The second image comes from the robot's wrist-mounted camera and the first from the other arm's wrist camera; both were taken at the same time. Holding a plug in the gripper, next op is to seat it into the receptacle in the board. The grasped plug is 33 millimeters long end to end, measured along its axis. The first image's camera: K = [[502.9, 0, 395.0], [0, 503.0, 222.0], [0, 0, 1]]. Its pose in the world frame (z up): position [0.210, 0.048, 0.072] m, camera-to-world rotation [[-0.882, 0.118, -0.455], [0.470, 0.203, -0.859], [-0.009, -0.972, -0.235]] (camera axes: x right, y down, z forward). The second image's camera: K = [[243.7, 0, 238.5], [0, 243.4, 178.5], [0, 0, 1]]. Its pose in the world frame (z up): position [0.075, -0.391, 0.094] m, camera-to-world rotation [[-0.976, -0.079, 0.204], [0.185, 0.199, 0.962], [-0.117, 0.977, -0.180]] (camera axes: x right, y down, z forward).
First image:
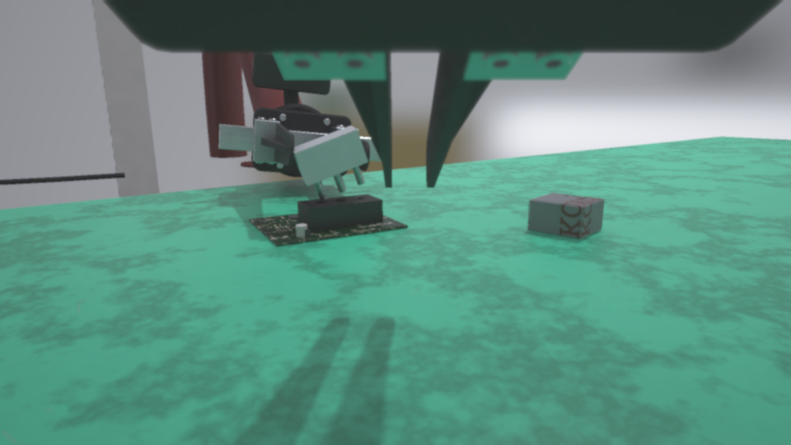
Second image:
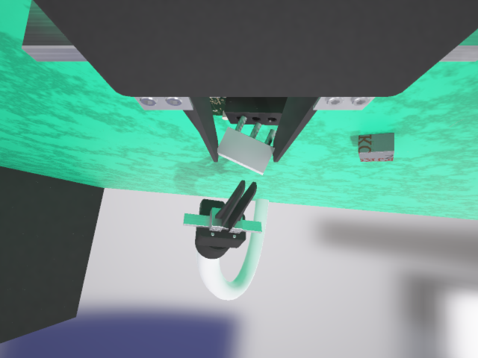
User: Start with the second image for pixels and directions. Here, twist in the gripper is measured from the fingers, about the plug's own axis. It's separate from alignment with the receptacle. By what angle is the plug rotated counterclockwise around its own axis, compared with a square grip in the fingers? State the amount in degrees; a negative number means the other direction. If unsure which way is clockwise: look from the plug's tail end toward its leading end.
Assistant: +3
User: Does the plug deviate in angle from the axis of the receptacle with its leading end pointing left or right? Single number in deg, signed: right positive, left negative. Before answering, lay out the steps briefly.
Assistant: Leading end at (258, 123)
30 mm back along its center line: (241, 160)
If it were straight, that would be at (254, 163)
The difference has a component of 13.4 px left
At about 1.38 px/mm, that's 13.4 / 1.38 = 9.7 mm
Its tail end leans asin(9.7 / 30) = 19° that way, so its leading end points right
=> +19
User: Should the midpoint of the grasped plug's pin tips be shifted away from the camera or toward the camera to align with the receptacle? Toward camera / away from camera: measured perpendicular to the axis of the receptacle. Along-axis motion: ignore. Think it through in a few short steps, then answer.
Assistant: The second image: leading end at (258, 123), receptacle at (255, 119)
The first image: leading end at (342, 190), receptacle at (340, 200)
Let g be the gap along the axis, d the offset away from the second image's camera, and s the offset to the right in the second image
s ≈ 2.5 mm
In the second image it looks 3.0 mm out along the axis: 0.91 g + 0.41 d = 3.0
In the first image it looks 5.5 mm out along the axis: 0.98 g - 0.19 d + 0.04 s = 5.5
Solving: g = 4.8 mm, d = -3.4 mm
=> Away
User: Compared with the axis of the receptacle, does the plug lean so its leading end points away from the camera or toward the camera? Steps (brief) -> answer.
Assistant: If it were straight, the plug would be seen about 66° from end-on
It's seen about 74° from end-on
Its tail end leans 74 - 66 = 8° away from the camera, so its leading end points toward the camera
=> Toward
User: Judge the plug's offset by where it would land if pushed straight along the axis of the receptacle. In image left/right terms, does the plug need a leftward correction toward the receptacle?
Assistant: Yes
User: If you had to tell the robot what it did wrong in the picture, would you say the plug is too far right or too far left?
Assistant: I'd say it's too far right.
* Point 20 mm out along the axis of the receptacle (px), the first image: (338, 165)
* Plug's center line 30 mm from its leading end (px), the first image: (325, 143)
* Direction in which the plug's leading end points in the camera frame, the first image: [0.28, 0.86, 0.43]
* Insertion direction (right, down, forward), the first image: [0.01, 0.97, 0.24]
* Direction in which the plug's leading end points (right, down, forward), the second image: [0.43, -0.90, 0.04]
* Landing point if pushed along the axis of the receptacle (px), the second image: (259, 117)
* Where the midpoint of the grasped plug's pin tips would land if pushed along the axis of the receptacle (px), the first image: (343, 198)
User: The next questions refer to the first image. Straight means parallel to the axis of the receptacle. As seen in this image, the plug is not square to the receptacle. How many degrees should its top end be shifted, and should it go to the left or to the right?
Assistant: 17 degrees, to the right
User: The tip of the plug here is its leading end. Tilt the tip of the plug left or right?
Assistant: Left
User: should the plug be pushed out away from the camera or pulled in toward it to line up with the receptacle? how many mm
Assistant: pulled in toward the camera, 3.9 mm
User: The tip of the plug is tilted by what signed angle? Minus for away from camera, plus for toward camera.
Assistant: -11°
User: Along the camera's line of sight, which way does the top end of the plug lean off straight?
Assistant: Toward the camera
